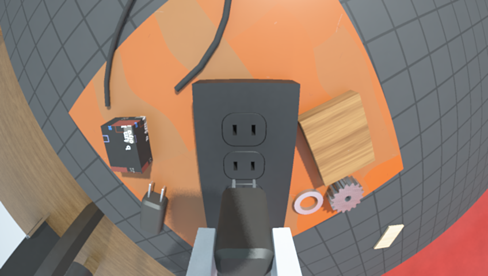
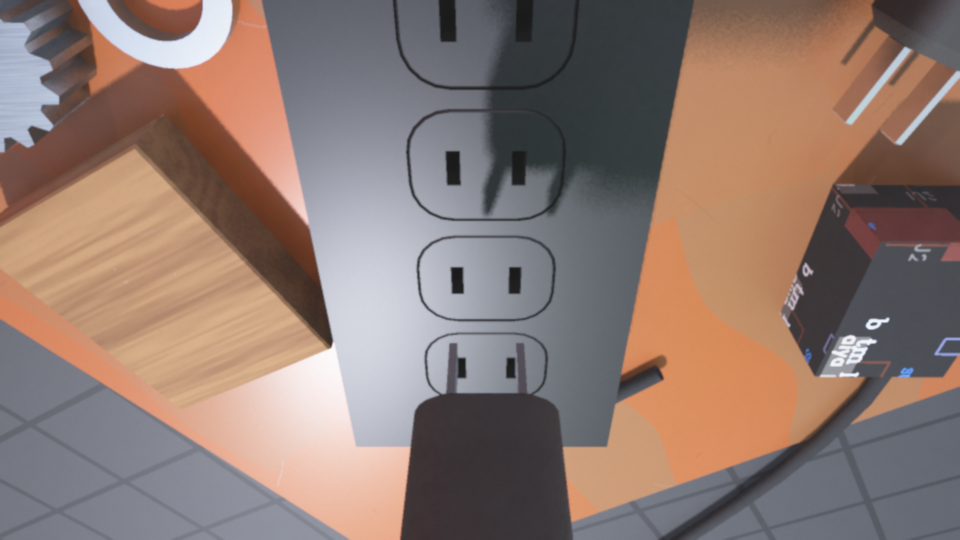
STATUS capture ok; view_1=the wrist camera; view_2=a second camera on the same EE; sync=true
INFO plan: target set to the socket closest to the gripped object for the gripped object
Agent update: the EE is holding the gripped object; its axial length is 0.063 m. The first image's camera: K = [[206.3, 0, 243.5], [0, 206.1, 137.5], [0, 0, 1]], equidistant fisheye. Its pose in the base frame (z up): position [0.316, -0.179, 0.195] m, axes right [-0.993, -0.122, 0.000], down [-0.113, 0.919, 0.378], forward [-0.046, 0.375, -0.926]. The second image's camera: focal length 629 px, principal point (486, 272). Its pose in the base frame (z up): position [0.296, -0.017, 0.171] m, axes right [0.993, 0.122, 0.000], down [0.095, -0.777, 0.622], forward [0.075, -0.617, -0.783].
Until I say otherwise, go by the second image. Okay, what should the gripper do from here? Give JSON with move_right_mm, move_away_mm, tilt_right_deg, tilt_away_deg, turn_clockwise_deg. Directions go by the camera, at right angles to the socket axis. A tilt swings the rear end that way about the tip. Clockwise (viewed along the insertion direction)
{"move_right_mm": -0.1, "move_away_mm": -0.1, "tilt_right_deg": 0, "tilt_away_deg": 0, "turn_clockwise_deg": 0}
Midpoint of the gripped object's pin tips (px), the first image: (243, 183)
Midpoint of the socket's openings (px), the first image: (244, 166)
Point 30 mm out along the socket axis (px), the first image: (244, 190)
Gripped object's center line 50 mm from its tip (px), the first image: (243, 245)
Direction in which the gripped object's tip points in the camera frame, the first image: [0.00, -0.38, 0.93]
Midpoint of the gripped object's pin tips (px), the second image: (486, 353)
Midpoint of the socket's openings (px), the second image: (486, 280)
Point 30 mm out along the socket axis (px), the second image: (486, 383)
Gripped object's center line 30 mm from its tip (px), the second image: (486, 491)
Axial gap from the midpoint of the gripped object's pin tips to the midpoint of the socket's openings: 22 mm
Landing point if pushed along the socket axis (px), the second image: (486, 280)
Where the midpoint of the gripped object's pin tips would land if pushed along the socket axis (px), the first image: (243, 166)
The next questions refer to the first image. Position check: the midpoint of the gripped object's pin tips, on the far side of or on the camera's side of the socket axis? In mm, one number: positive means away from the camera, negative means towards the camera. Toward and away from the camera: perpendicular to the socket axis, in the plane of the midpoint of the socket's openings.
0
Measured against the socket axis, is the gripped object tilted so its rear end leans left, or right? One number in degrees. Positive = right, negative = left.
0
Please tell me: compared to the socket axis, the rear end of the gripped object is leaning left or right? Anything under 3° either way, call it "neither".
neither
